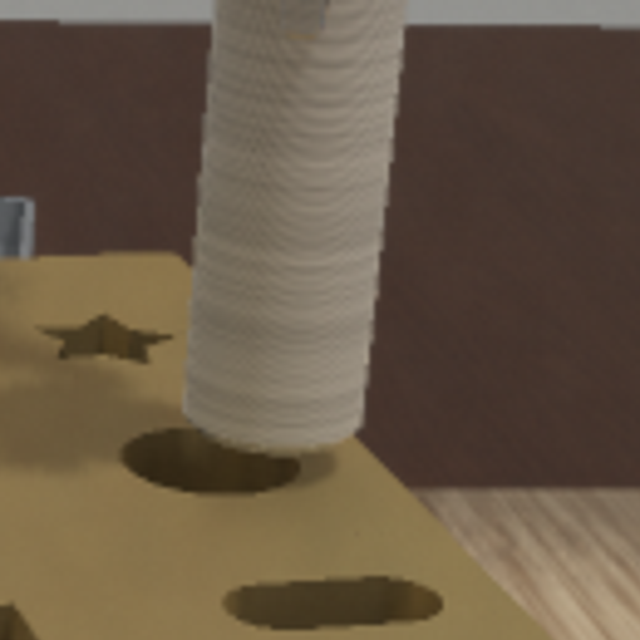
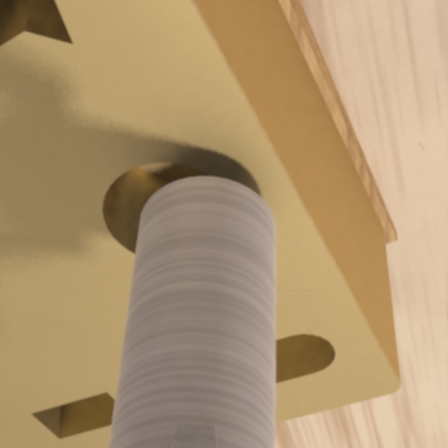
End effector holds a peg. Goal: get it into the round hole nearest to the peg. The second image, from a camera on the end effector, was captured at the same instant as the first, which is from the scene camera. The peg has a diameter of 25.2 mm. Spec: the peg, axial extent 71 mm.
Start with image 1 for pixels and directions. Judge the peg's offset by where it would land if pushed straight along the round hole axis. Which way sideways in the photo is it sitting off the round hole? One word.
right

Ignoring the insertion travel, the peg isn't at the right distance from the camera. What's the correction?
Bring it closer to the camera.
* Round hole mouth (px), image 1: (209, 460)
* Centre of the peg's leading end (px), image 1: (270, 427)
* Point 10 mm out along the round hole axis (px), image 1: (216, 392)
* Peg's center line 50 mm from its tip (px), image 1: (304, 66)
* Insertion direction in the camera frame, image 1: [-0.05, 0.84, 0.55]
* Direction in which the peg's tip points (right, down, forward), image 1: [-0.05, 0.84, 0.54]
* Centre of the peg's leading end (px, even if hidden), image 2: (208, 223)
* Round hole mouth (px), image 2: (169, 216)
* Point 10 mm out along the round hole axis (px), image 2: (165, 252)
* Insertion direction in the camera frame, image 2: [0.02, -0.80, 0.59]
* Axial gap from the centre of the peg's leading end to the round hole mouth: 4.9 mm
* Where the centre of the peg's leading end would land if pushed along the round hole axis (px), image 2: (209, 205)
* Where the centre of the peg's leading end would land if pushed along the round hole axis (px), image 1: (267, 460)
